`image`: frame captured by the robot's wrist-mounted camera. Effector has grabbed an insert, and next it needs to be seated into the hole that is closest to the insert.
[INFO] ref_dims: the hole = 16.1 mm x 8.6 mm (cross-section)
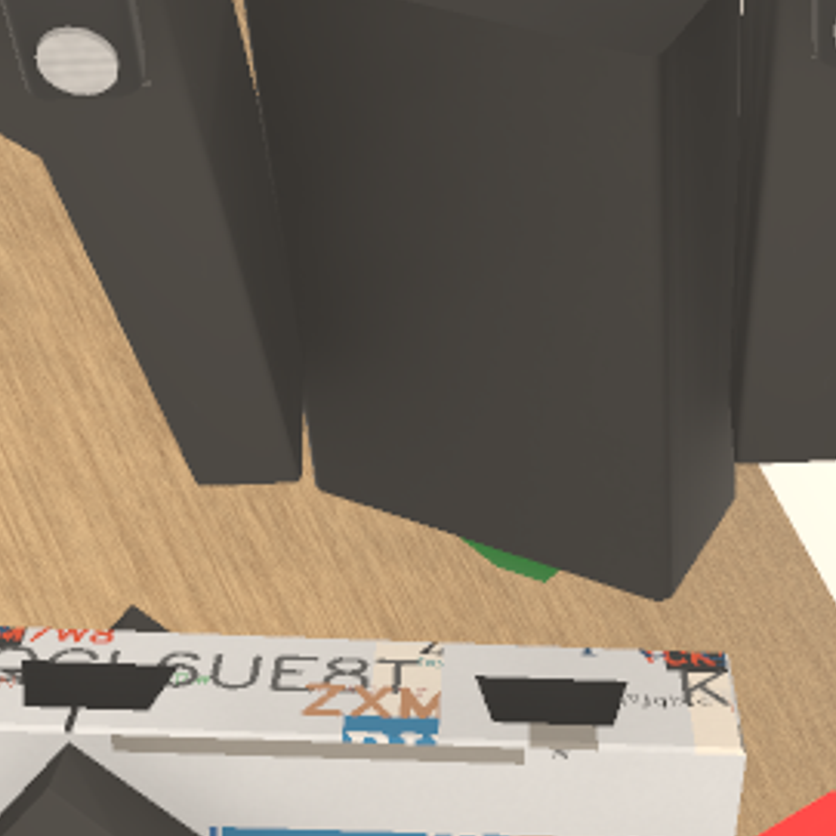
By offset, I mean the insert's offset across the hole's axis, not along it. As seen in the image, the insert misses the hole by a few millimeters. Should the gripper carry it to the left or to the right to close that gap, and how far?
To the right, 3 mm

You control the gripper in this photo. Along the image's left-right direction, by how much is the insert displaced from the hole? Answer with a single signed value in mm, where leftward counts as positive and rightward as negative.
+3 mm

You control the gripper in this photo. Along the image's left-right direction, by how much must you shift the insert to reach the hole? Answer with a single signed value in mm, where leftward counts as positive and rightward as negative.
-3 mm

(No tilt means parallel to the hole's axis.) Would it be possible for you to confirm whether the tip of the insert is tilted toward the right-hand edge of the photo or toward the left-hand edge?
It is tilted toward the right-hand edge.

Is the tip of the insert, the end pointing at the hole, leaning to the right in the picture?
Yes

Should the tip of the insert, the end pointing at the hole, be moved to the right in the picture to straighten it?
No

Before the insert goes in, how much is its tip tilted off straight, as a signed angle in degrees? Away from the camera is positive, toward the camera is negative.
+15°

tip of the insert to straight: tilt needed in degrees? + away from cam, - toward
-15°

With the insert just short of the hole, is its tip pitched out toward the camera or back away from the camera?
Back away from the camera

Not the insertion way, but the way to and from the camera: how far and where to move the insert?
6 mm farther from the camera

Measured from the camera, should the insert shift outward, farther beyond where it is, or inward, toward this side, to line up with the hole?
Outward

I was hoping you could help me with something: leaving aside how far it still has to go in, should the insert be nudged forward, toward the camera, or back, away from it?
back

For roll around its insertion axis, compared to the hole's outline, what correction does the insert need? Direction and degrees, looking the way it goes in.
Counterclockwise 28°
